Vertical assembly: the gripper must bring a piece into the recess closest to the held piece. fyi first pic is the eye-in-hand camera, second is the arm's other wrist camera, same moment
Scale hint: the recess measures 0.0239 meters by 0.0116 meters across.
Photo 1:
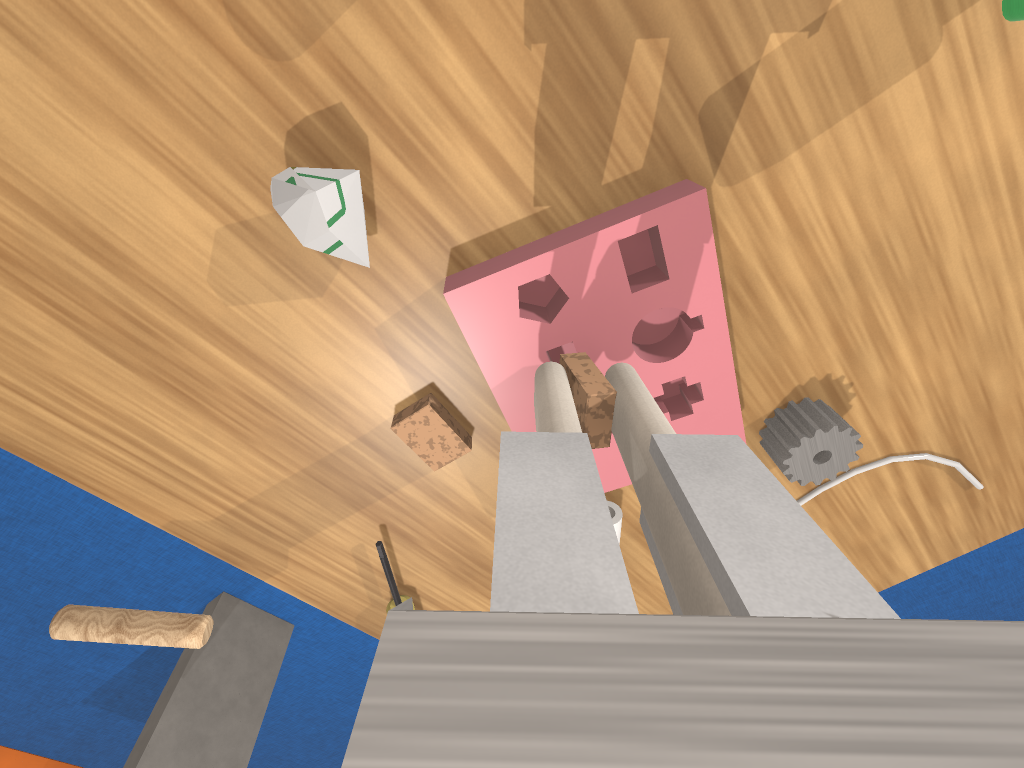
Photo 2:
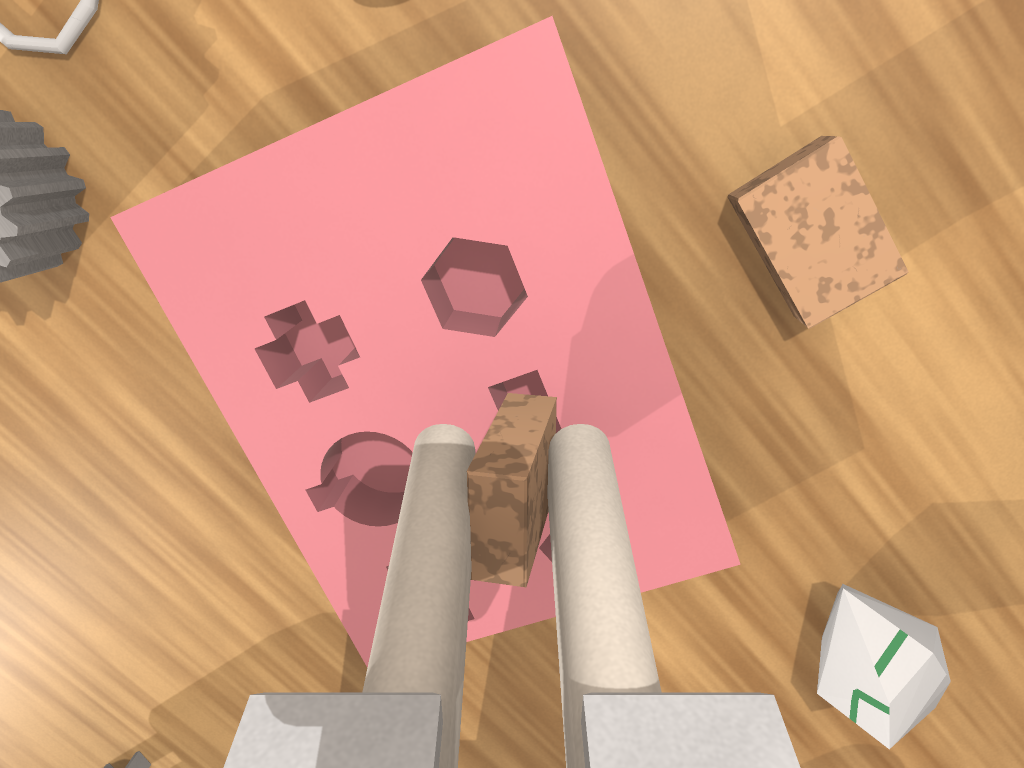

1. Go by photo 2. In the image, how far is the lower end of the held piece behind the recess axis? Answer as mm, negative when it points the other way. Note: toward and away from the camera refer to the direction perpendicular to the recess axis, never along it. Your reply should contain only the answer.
+1

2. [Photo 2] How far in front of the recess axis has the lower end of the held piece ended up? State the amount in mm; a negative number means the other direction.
-1

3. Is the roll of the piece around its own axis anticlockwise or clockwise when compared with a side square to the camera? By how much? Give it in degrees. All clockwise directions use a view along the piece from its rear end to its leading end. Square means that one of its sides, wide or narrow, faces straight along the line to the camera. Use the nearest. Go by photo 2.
18 deg anticlockwise

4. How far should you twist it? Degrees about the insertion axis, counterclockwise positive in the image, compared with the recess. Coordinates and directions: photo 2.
+22

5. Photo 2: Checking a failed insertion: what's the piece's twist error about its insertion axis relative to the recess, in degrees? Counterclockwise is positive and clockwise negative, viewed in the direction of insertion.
-22°

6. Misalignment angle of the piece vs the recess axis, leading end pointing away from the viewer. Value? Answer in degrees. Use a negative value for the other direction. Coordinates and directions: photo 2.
-4

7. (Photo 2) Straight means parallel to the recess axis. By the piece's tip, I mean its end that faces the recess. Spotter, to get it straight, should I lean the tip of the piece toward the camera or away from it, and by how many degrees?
Away from the camera, 4°

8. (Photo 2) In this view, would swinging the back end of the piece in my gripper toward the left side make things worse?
Yes

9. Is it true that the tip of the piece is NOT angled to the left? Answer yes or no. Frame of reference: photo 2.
yes
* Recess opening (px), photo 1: [568, 370]
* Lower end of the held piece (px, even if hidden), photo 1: [570, 378]
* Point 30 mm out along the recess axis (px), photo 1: [581, 412]
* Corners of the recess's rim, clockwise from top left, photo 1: [545, 351], [572, 341], [589, 387], [563, 396]
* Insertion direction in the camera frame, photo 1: [-0.05, -0.54, 0.84]
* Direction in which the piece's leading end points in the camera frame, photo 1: [-0.19, -0.48, 0.86]
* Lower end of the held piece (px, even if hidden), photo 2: [532, 442]
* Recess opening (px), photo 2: [532, 425]
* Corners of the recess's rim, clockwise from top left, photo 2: [487, 387], [537, 369], [575, 463], [527, 478]
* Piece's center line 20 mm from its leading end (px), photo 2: [512, 492]
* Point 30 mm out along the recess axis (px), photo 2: [525, 492]
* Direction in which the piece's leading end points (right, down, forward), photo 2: [0.21, -0.39, 0.90]
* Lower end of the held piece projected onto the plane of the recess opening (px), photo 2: [533, 428]
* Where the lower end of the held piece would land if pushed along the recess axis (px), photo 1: [567, 369]
